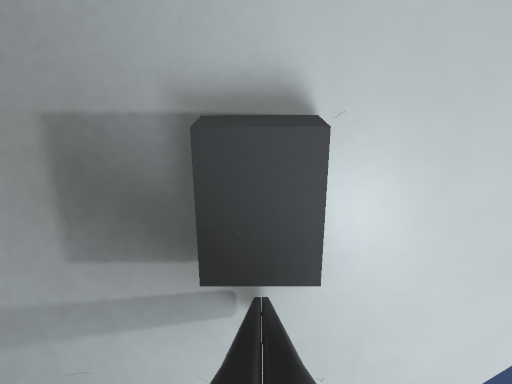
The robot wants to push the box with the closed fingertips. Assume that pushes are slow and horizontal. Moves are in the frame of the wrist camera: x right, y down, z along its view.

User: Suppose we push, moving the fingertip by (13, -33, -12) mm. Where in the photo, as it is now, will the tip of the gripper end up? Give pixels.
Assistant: (290, 241)

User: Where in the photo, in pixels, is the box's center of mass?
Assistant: (259, 199)

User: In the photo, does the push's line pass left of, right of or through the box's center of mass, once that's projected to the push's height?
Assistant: Right of it

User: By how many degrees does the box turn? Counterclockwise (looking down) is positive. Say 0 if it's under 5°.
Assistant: 11
